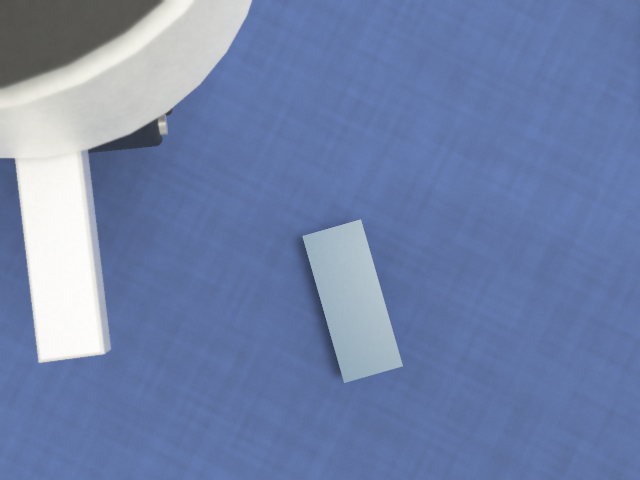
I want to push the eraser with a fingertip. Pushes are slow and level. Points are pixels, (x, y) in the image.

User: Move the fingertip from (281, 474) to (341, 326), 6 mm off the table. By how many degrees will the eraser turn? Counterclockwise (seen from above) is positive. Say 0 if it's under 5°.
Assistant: 30
